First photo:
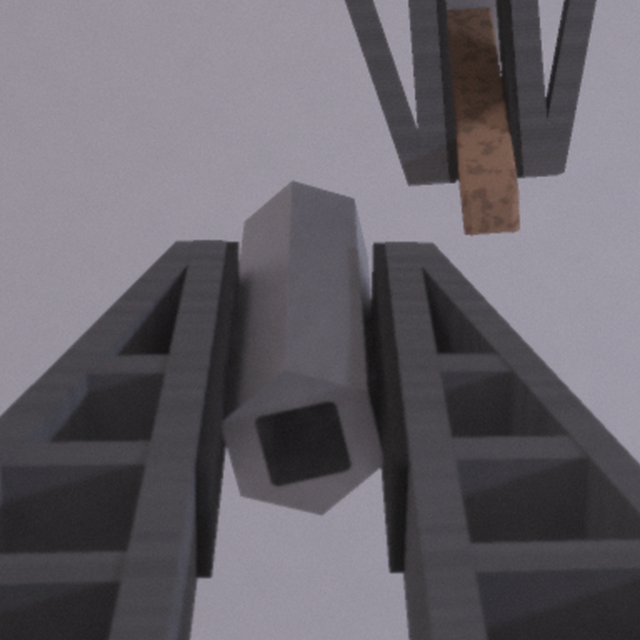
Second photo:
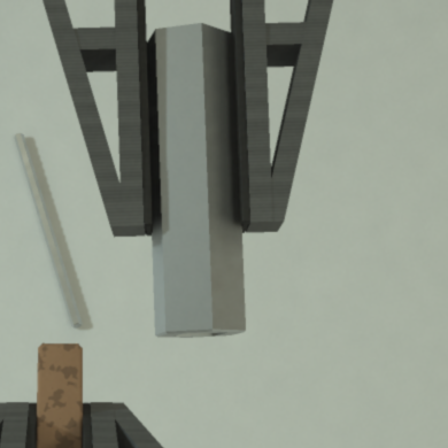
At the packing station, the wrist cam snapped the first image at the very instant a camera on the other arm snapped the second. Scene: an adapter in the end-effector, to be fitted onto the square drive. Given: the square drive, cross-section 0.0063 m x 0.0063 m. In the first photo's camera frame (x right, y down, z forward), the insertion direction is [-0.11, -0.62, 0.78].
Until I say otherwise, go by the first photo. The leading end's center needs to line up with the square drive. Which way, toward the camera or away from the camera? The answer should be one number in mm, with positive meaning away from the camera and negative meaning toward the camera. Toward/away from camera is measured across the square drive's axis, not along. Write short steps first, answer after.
The first photo: leading end at (306, 238), square drive at (492, 217)
The second photo: leading end at (200, 334), square drive at (60, 349)
Let g be the gap along the axis, d the offset away from the first photo's camera, and s the offset to the right in the first photo
s ≈ -20.5 mm
In the first photo it looks -0.4 mm out along the axis: 0.65 g + 0.76 d + 0.07 s = -0.4
In the second photo it looks 2.3 mm out along the axis: 0.93 g - 0.36 d - 0.01 s = 2.3
Solving: g = 2.1 mm, d = -0.4 mm
Answer: 0.4
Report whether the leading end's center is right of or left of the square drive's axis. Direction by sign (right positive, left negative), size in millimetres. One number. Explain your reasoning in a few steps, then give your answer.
Leading end at (306, 238), square drive at (492, 217)
Gap along the axis ≈ 2.2 mm
Pushed straight on, it lands at (306, 225)
Its miss has a component of 185.2 px left
Scale that way ≈ 9.03 px/mm
Offset = 185.2 / 9.03 = 20.5 mm
Answer: -20.5
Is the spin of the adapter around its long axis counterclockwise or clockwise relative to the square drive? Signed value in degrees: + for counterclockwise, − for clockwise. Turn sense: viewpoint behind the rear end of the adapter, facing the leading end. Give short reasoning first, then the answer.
Across its leading end, its midline runs from (252, 249) to (361, 226)
Matched to the square drive, that would run from (250, 243) to (362, 232)
So it's rolled about 7° counterclockwise
Answer: 7
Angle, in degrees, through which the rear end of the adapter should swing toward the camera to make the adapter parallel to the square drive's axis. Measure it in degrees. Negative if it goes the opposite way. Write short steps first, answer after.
Leading end at (306, 238)
30 mm back along its center line: (304, 362)
If it were straight, that would be at (302, 445)
The difference has a component of 70.9 px toward the camera
At about 7.52 px/mm, that's 70.9 / 7.52 = 9.4 mm
Its rear end leans asin(9.4 / 30) = 18° that way, so its leading end points away from the camera
Answer: -18
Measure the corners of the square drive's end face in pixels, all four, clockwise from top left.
(467, 200), (515, 197), (515, 233), (469, 236)
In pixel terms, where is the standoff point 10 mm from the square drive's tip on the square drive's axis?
(499, 277)
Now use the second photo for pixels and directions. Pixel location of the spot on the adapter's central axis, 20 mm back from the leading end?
(195, 201)
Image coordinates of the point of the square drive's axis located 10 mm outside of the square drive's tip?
(61, 286)
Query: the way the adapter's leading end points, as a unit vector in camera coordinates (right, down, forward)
[0.04, 1.00, -0.07]
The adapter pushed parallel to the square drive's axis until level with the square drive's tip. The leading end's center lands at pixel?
(200, 348)
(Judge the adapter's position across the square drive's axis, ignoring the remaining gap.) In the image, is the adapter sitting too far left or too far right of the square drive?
Right
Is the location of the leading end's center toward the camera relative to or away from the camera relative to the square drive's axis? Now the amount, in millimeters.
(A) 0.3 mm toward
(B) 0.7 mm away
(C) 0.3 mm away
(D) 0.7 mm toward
B
